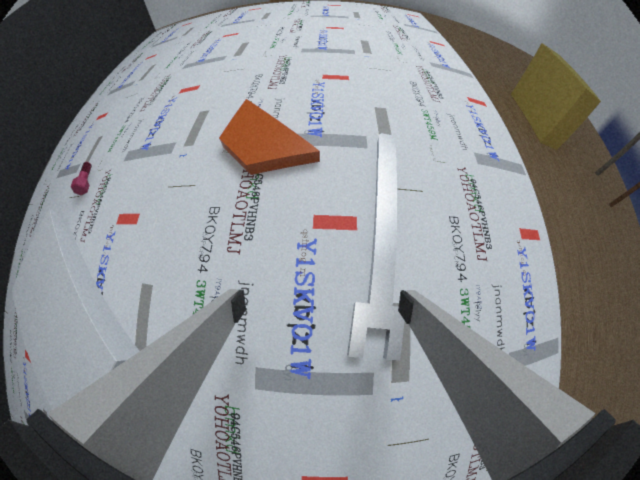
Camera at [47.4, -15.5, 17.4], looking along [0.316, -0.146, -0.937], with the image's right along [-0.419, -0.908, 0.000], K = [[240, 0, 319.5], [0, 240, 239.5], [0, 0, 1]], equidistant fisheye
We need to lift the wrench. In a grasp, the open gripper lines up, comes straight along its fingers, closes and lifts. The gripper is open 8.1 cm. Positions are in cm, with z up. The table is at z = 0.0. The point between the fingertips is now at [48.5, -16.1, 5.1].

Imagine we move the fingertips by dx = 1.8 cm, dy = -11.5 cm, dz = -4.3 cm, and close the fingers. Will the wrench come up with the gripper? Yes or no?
No

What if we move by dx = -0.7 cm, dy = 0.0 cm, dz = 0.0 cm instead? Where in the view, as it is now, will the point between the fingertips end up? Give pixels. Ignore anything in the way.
[327, 314]

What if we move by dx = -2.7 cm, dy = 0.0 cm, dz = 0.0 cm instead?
[345, 349]

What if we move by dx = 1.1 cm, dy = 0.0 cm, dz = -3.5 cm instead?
[314, 291]

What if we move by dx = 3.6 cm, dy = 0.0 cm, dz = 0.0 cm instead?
[294, 242]

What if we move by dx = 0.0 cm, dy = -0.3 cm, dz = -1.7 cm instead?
[327, 302]

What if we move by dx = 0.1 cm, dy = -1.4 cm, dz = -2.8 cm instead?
[341, 296]

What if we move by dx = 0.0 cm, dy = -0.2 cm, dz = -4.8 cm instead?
[324, 307]
